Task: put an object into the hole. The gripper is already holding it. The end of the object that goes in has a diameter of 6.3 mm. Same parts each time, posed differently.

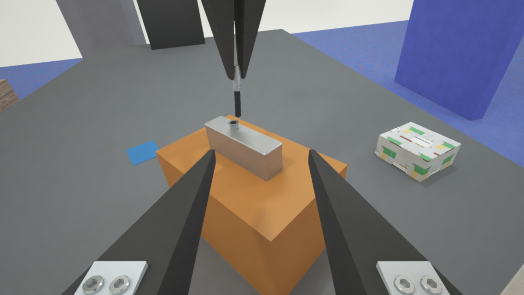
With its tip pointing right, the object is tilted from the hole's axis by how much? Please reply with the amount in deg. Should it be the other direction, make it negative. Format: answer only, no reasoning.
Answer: -5
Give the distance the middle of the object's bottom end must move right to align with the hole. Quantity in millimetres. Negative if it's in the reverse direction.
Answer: -6
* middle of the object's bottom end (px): (238, 116)
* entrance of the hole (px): (233, 122)

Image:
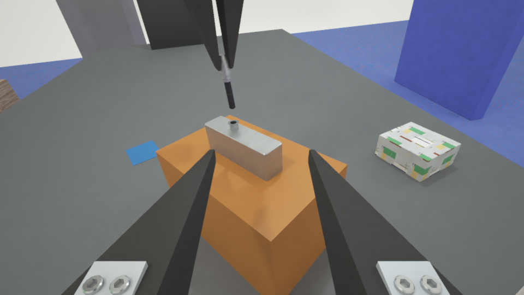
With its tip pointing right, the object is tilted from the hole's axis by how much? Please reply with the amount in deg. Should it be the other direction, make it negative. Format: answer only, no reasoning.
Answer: 3
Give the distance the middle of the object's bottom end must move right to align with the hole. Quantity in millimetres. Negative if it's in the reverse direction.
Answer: -1
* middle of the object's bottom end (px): (232, 108)
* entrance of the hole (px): (233, 122)

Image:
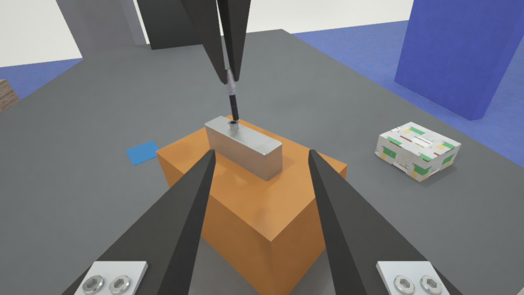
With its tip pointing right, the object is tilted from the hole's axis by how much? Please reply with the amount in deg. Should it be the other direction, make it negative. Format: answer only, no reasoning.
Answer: 1
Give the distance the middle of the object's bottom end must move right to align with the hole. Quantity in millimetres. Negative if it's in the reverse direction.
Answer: -3
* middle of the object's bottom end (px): (236, 119)
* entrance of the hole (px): (233, 122)

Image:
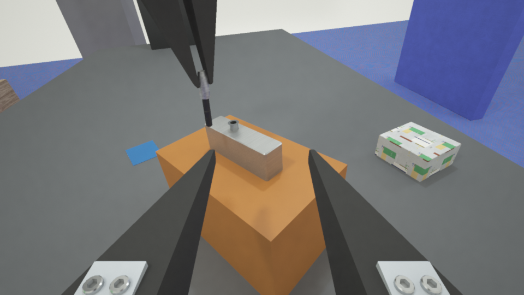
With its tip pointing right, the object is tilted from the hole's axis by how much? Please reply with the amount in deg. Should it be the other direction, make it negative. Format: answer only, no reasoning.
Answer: -3
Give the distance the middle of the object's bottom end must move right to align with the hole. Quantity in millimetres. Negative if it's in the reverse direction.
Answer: 25
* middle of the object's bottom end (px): (209, 125)
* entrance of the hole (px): (233, 122)

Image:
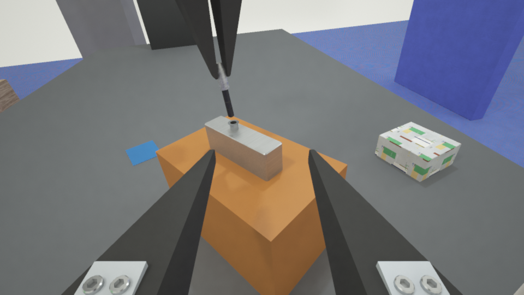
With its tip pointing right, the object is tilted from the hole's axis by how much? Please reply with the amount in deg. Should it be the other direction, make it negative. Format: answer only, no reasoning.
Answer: 5
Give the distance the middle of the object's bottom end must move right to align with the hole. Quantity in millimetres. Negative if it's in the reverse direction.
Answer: 1
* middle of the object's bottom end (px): (231, 116)
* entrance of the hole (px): (233, 122)

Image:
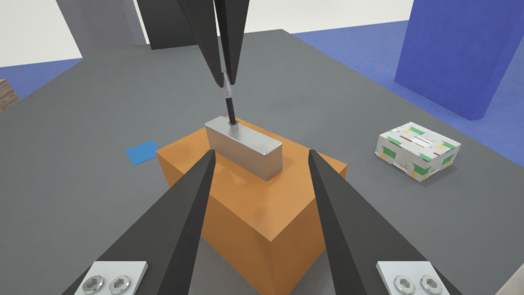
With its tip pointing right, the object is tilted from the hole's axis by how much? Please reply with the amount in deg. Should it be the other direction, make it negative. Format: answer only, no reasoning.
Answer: 1
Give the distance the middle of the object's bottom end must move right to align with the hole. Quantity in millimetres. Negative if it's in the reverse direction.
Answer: 0
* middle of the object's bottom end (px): (233, 123)
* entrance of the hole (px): (233, 122)

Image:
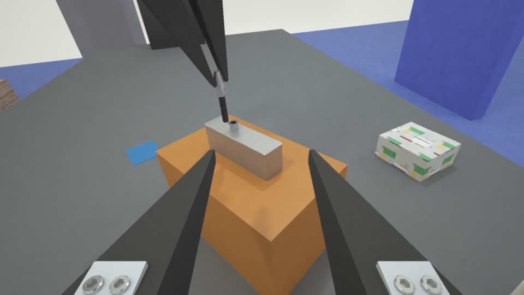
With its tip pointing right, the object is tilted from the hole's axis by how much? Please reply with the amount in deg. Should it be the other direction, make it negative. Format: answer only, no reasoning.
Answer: 0
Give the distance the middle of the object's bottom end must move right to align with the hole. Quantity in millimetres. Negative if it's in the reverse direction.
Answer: 8
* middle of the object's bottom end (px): (225, 121)
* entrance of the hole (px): (233, 122)

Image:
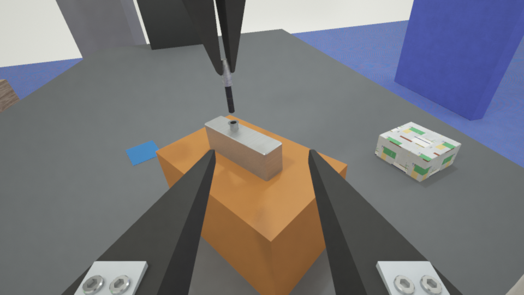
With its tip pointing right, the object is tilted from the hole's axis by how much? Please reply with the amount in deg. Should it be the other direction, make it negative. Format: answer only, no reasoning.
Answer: 0
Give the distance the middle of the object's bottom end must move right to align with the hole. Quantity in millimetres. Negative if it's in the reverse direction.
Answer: 0
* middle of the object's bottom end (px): (231, 112)
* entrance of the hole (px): (233, 122)
